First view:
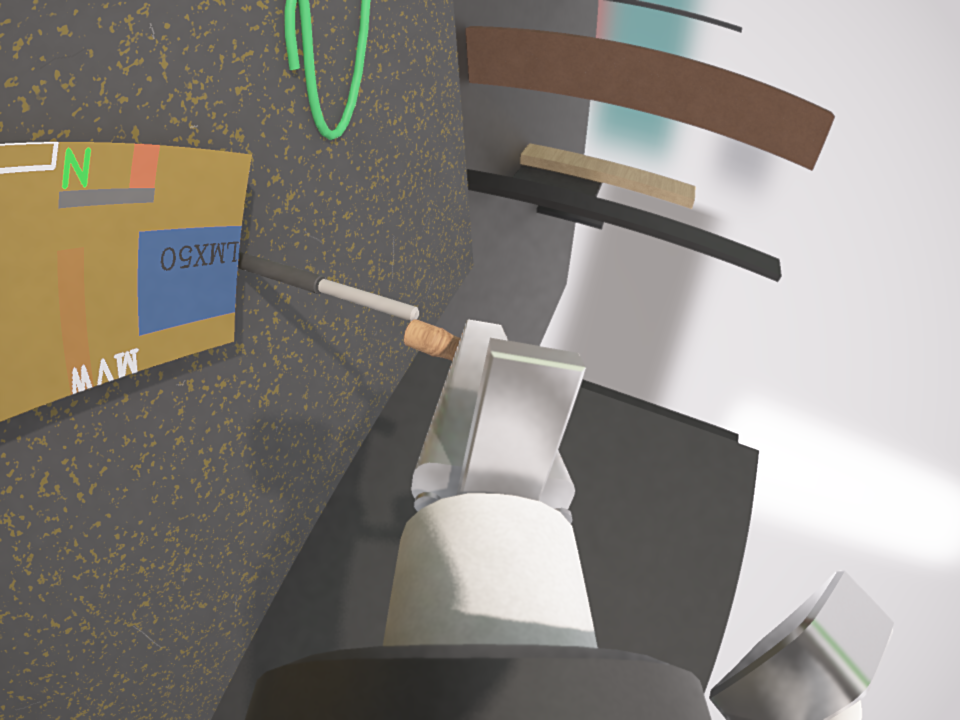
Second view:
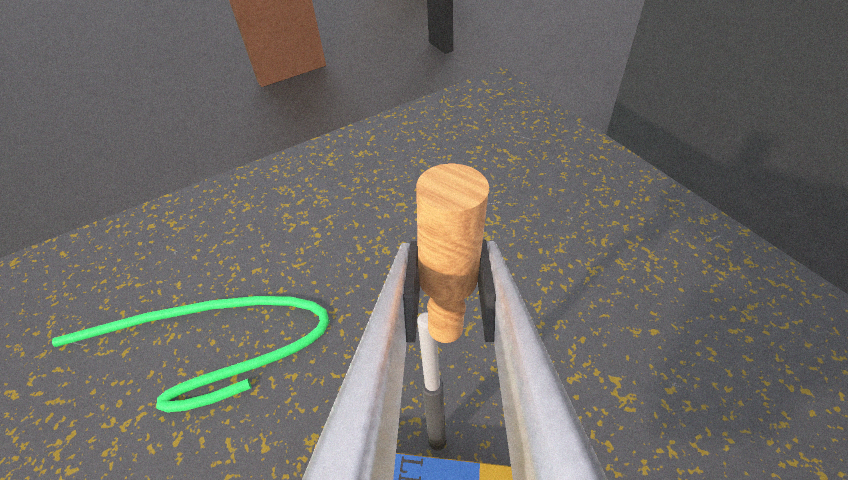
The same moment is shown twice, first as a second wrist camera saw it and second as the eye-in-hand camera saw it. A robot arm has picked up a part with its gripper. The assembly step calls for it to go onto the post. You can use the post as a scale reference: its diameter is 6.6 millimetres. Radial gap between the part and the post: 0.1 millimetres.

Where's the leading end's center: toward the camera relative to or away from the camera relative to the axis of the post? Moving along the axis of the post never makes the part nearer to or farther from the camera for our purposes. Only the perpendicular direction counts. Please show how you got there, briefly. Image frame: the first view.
The first view: leading end at (410, 332), post at (416, 315)
The second view: leading end at (445, 328), post at (426, 318)
Let g be the gap along the axis, d the offset away from the first view's camera, and s the offset downward in the first view
s ≈ 7.7 mm
In the first view it looks -0.2 mm out along the axis: 0.9 g + 0.43 d - 0.01 s = -0.2
In the second view it looks 6.1 mm across the axis (right is positive): 0.49 d + 0.87 s = 6.1
Solving: g = 0.4 mm, d = -1.2 mm
Final answer: toward

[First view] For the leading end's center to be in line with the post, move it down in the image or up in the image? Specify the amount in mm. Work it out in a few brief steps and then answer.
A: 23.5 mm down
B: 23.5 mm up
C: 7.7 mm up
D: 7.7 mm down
Leading end at (410, 332), post at (416, 315)
Gap along the axis ≈ 0.4 mm
Pushed straight on, it lands at (409, 331)
Its miss has a component of 18.1 px down in the image
Scale that way ≈ 2.36 px/mm
Offset = 18.1 / 2.36 = 7.7 mm
Final answer: C

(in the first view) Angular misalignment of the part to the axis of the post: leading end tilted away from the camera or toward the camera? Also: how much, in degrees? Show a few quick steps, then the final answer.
If it were straight, the part would be seen about 65° from end-on
It's seen about 67° from end-on
Its back end leans 67 - 65 = 2° away from the camera, so its leading end points toward the camera
Final answer: 2° toward

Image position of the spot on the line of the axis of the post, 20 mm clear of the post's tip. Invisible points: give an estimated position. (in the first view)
(458, 328)

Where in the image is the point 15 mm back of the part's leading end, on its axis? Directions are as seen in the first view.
(442, 344)

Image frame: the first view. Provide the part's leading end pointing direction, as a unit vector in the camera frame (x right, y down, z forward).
[-0.91, -0.35, 0.22]

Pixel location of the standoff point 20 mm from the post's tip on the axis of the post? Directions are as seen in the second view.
(423, 284)

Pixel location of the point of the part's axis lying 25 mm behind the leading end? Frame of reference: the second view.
(447, 283)

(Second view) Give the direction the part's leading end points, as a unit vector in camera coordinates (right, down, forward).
[0.01, 0.68, 0.73]

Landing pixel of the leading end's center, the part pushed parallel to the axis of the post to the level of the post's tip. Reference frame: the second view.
(445, 328)
